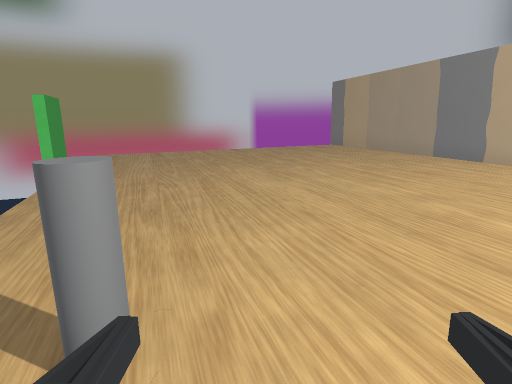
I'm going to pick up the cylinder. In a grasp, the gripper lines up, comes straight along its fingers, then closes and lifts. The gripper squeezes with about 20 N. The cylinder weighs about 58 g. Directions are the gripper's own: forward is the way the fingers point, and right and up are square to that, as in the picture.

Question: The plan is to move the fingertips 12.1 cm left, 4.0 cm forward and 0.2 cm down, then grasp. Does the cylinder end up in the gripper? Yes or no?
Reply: No

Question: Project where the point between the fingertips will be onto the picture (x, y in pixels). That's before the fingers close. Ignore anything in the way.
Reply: (6, 277)

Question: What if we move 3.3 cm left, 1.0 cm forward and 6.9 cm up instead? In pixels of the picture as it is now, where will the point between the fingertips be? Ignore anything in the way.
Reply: (178, 100)

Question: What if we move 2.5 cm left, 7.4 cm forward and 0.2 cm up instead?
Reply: (232, 237)

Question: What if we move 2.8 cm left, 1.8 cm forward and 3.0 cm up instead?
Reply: (207, 219)
